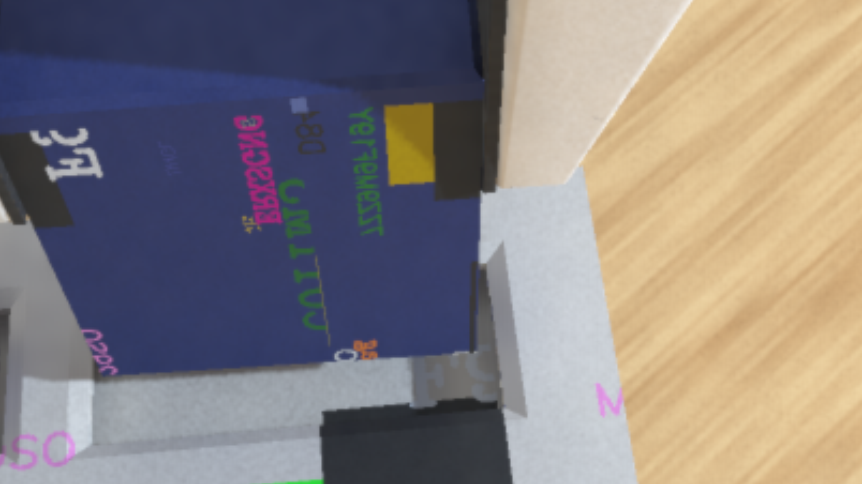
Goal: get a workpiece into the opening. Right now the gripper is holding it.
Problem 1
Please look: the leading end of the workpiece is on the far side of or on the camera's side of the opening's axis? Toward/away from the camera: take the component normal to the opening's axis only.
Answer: Far side

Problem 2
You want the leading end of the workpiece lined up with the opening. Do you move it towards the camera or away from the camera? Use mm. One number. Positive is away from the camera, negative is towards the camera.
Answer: -2.6

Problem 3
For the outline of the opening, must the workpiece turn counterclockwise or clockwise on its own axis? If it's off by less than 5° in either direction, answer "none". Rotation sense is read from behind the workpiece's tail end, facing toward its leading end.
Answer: none

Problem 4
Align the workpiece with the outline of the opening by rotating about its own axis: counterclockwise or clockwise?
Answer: Counterclockwise

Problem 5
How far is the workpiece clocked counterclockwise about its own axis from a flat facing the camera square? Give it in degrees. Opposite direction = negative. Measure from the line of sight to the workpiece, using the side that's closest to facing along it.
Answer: -9
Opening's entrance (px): [290, 347]
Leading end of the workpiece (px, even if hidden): [288, 314]
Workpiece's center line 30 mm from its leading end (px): [244, 96]
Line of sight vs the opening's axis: 34°
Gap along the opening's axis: 2.1 mm
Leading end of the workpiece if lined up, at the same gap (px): [288, 335]
